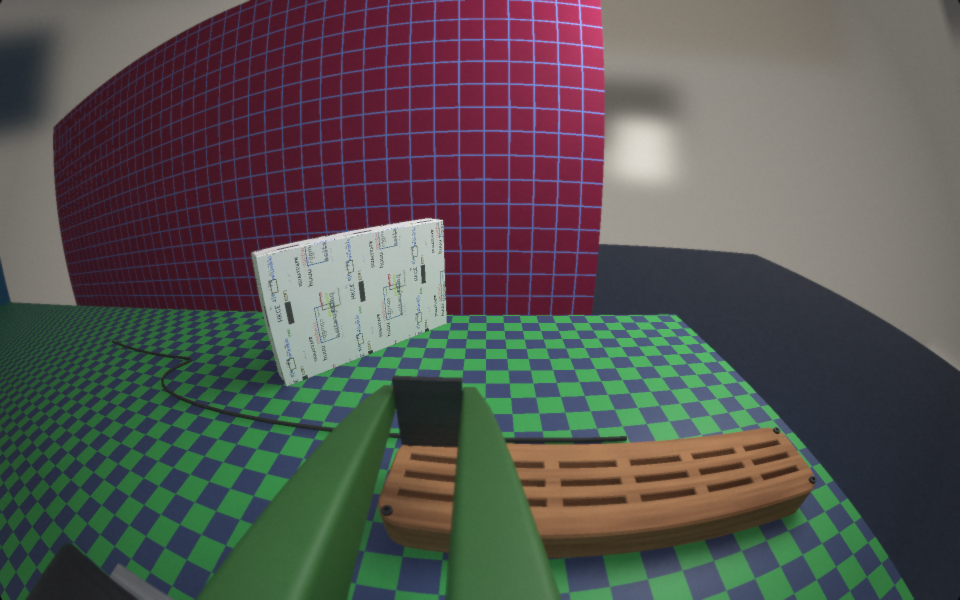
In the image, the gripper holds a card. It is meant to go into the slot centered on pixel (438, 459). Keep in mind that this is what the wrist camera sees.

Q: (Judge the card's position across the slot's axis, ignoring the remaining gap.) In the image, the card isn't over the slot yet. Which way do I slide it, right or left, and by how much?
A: Right, 2 mm
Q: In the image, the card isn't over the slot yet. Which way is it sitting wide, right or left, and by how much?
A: Left, 2 mm
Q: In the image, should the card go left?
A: No
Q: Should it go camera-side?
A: No.
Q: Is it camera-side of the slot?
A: Yes.
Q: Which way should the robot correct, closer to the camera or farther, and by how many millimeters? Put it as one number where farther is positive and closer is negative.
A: +7 mm
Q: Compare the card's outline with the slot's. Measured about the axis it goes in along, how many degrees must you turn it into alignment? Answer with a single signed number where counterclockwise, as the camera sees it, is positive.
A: -5 degrees
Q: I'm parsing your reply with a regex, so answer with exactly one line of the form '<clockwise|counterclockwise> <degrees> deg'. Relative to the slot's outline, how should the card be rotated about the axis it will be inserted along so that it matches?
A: clockwise 5 deg
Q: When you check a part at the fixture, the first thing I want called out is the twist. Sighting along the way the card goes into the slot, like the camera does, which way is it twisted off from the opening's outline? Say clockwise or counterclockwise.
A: counterclockwise
